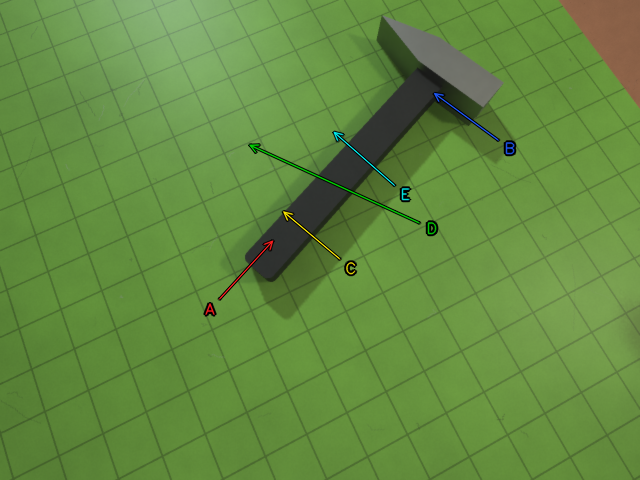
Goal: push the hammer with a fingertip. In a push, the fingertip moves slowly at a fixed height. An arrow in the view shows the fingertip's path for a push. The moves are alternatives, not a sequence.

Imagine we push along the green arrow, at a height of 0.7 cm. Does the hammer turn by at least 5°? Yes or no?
Yes

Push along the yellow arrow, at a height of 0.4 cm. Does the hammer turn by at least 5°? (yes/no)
yes

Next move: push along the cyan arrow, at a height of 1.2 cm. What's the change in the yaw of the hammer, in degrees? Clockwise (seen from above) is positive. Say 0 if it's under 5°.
31
